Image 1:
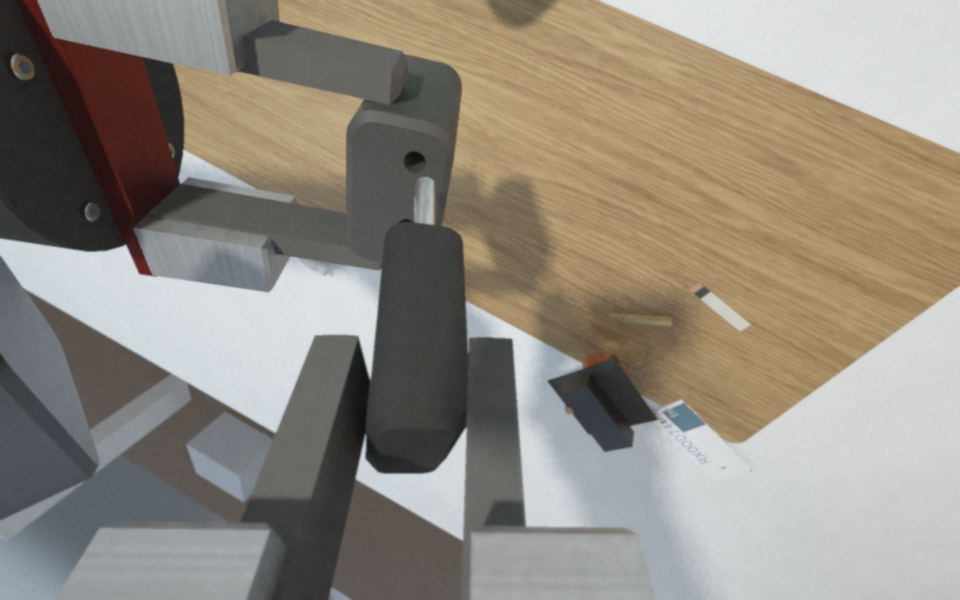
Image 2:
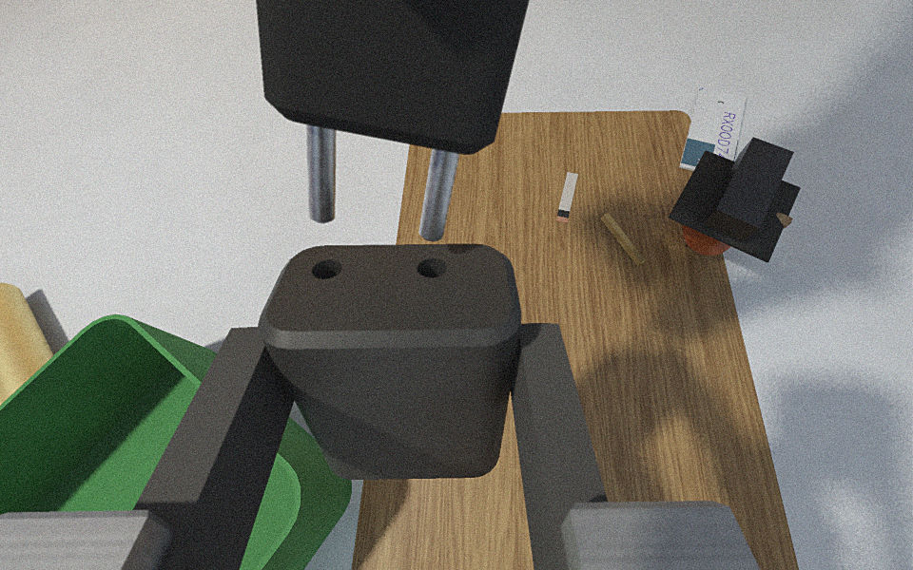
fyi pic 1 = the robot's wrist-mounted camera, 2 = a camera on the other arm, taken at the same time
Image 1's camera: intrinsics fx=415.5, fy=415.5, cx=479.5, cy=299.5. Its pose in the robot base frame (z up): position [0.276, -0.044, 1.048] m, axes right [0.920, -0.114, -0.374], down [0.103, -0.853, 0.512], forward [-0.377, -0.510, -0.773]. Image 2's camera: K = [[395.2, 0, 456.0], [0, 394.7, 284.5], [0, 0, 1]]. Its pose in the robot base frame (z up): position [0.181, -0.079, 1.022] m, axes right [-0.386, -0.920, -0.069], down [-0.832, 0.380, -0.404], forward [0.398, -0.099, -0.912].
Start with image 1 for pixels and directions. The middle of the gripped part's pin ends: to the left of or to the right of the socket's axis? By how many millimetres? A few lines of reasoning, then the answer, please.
Leading end at (420, 213), socket at (411, 197)
Gap along the axis ≈ 6.7 mm
Pushed straight in, it lands at (423, 199)
Its miss has a component of 12.5 px to the right
Scale that way ≈ 3.99 px/mm
Offset = 12.5 / 3.99 = 3.1 mm
=> 3.1 mm right
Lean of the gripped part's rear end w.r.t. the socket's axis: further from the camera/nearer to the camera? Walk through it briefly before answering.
If it were straight, the gripped part would be seen about 32° from end-on
It's seen about 44° from end-on
Its rear end leans 44 - 32 = 12° further from the camera, so its leading end points nearer to the camera
=> Further
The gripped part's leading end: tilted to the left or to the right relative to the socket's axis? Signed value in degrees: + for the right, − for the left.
-7
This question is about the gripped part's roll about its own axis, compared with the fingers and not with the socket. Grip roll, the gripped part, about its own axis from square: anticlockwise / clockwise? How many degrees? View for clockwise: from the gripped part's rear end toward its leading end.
12° clockwise
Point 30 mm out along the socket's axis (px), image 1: (392, 271)
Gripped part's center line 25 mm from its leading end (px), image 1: (417, 297)
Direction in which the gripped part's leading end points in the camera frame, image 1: [-0.06, -0.82, 0.57]
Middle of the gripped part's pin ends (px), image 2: (377, 227)
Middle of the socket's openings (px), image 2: (379, 268)
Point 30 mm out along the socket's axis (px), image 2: (348, 92)
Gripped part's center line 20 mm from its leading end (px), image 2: (387, 108)
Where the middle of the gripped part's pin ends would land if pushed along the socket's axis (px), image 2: (382, 257)
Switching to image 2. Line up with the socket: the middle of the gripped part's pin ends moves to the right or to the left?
Left
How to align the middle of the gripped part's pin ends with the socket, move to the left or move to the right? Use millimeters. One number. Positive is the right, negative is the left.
-0.8
